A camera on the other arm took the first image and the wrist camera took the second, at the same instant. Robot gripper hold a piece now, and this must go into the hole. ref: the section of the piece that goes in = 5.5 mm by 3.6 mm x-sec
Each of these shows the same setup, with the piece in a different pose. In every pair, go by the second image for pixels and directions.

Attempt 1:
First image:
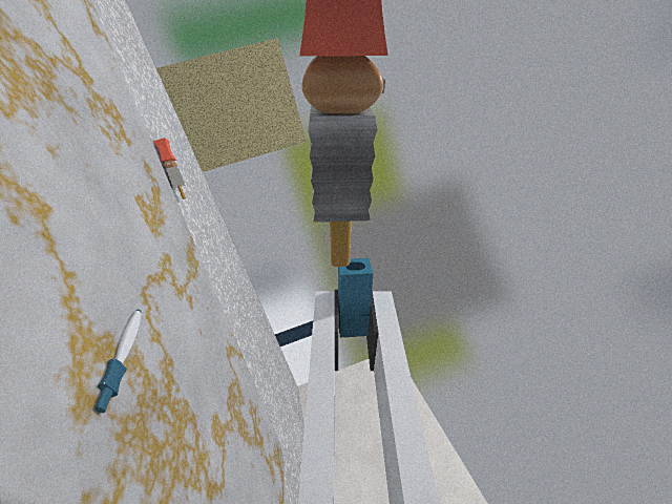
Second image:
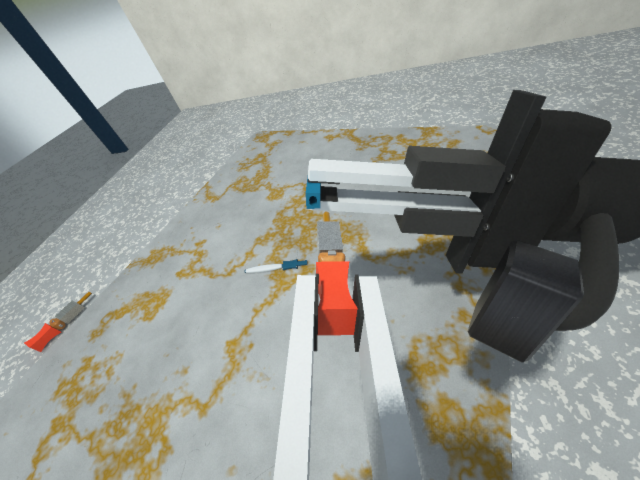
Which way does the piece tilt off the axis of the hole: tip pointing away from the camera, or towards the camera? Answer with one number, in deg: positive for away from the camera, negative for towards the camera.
0

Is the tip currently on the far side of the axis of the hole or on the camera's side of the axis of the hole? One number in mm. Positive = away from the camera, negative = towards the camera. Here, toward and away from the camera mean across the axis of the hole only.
5.2

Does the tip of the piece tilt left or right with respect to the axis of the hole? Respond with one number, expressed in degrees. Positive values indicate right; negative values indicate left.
-3

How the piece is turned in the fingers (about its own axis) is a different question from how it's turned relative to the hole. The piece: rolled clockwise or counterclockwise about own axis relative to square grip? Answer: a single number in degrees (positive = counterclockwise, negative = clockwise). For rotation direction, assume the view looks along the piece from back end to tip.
0

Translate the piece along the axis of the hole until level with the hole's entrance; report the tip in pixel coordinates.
(326, 209)

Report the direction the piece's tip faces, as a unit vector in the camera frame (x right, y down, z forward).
[-0.03, -0.58, 0.81]

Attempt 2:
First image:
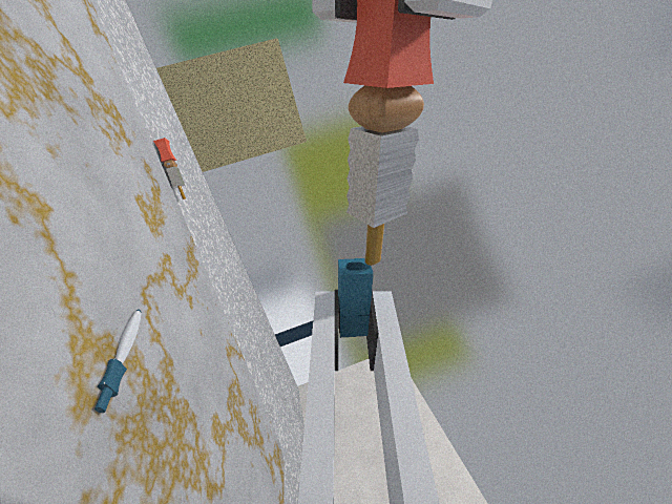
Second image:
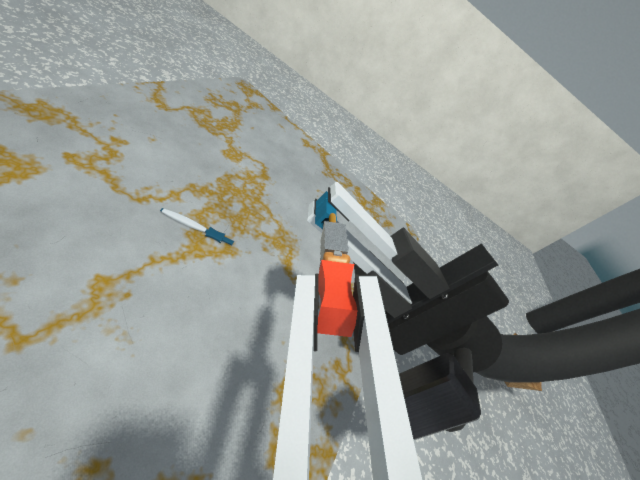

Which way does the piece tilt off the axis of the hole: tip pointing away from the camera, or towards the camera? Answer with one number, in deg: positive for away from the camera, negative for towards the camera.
0

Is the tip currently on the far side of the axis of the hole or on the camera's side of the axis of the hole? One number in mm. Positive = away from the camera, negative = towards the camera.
-4.1

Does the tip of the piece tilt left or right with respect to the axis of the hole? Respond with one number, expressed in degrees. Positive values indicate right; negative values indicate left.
0

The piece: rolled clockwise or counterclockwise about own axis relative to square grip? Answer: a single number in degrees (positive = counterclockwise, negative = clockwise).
-8

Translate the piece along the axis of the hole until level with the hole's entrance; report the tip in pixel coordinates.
(332, 215)

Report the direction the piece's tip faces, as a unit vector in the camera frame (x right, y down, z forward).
[0.01, -0.57, 0.82]

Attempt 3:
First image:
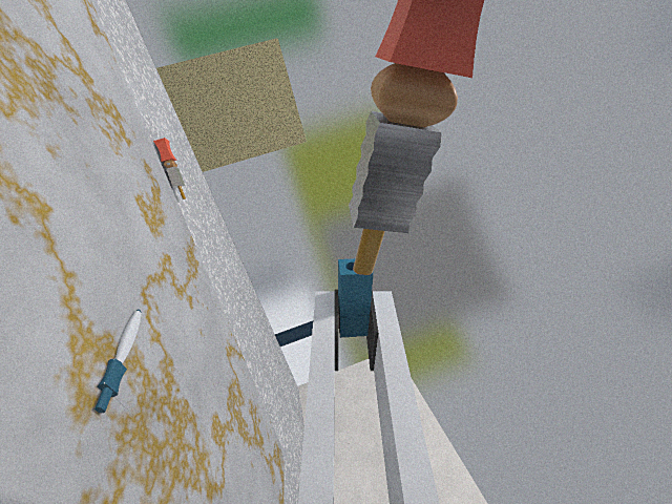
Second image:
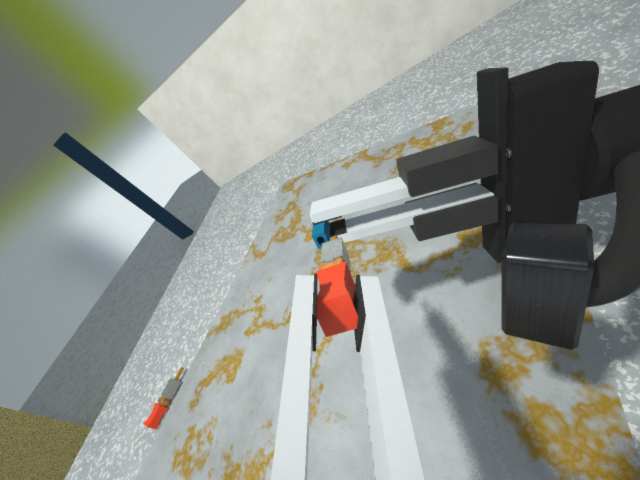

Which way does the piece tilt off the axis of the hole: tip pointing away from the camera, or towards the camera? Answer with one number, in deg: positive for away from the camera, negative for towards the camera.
9

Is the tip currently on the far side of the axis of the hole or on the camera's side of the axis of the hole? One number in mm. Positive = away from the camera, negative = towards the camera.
-4.1

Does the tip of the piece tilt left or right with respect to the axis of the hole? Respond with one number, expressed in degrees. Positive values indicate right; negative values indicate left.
1

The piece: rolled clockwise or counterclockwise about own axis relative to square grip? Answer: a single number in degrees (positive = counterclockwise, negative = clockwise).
22

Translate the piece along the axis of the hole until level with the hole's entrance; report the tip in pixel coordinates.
(335, 235)

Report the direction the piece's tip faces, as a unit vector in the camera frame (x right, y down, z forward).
[0.05, -0.36, 0.93]

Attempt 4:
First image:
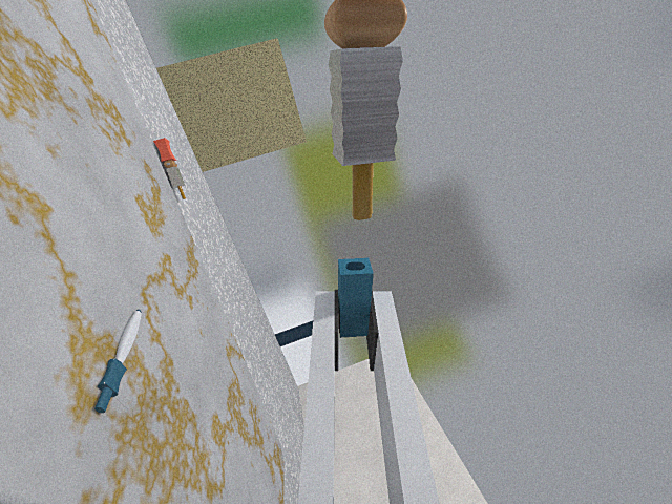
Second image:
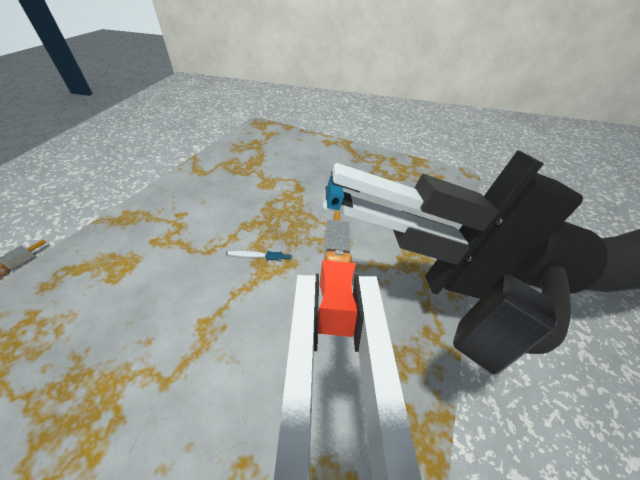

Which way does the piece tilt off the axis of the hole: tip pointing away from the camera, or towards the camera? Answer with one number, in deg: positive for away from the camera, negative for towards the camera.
-2

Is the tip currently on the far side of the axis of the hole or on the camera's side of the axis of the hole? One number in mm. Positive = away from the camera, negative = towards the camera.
-1.3

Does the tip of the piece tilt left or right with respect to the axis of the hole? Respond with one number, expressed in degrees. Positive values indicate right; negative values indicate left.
2

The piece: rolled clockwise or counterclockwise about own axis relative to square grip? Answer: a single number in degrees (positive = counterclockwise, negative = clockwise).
-4

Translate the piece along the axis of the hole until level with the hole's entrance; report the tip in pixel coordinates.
(335, 200)

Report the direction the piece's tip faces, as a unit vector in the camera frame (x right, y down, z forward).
[0.05, -0.60, 0.80]

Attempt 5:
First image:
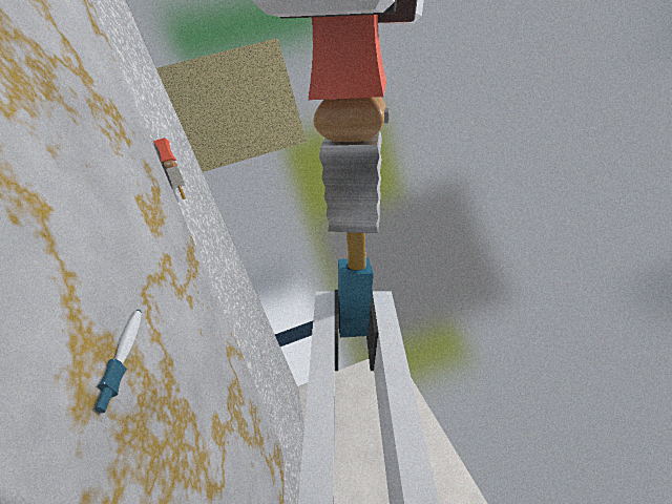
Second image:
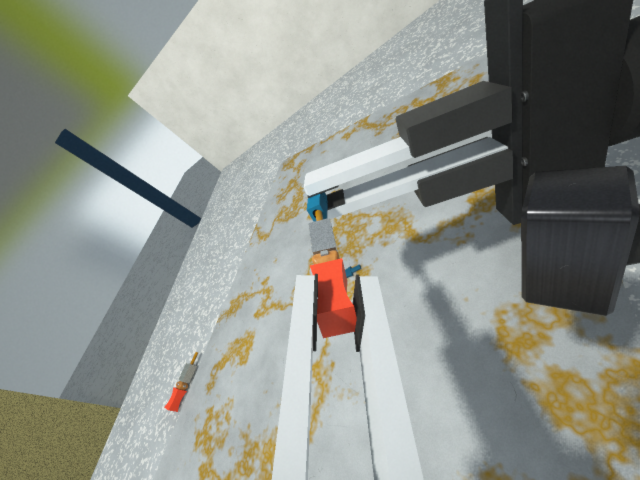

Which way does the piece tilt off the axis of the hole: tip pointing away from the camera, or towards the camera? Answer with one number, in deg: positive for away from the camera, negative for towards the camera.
-2

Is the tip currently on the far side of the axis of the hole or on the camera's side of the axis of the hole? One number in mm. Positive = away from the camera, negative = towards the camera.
-0.9

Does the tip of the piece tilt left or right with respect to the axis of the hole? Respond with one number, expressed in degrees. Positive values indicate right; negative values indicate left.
-6

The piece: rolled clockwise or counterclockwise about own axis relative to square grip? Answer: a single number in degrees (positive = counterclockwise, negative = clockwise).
13

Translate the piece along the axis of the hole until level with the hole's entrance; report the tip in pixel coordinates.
(318, 212)

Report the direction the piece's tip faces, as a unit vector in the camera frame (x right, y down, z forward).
[-0.09, -0.60, 0.79]
